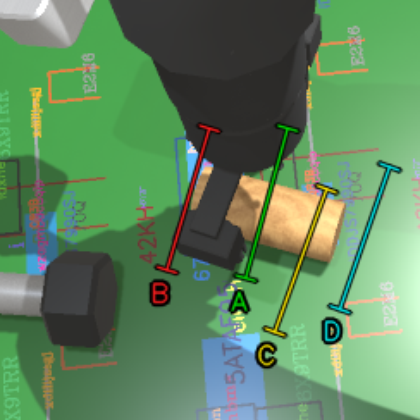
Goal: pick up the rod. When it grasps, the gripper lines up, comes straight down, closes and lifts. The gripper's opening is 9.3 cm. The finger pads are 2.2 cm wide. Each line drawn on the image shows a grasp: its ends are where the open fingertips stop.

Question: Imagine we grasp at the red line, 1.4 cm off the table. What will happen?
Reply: It's held firmly, and lifts cleanly.
